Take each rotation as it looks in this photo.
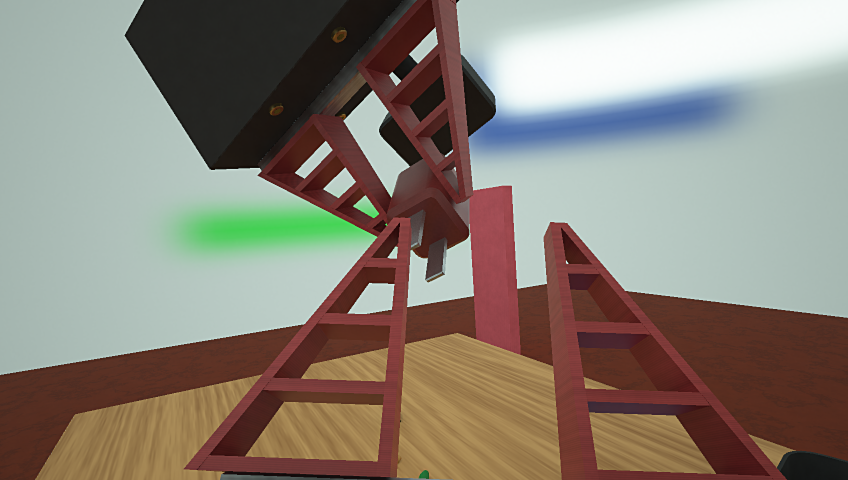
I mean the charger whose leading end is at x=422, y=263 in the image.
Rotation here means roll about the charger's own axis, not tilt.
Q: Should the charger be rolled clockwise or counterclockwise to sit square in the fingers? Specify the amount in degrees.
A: 9.5° counterclockwise
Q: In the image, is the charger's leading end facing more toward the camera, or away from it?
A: toward
